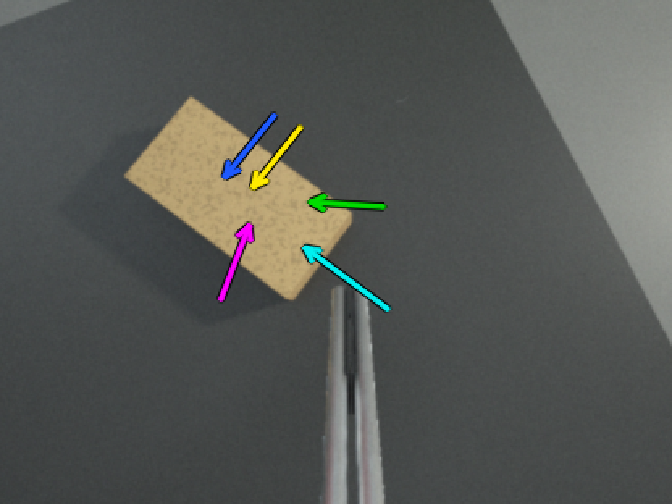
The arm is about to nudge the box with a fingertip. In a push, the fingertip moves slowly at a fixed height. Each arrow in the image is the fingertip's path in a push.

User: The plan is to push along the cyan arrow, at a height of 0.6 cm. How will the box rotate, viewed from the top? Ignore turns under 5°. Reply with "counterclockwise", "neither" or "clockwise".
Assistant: neither

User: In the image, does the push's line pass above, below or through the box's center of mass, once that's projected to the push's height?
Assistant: Through it

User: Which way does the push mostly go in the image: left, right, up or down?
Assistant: left
